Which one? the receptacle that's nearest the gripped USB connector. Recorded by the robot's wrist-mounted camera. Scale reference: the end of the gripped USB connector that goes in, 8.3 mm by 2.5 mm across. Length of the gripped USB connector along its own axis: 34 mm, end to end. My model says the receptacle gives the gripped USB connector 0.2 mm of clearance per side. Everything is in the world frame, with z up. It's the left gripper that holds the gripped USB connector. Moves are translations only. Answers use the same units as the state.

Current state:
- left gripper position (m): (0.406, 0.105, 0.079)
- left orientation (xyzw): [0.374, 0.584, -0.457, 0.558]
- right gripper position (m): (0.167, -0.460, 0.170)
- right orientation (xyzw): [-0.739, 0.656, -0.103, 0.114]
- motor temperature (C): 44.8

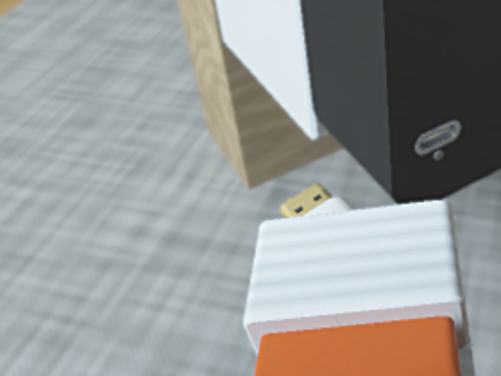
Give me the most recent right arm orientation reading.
[-0.739, 0.656, -0.103, 0.114]
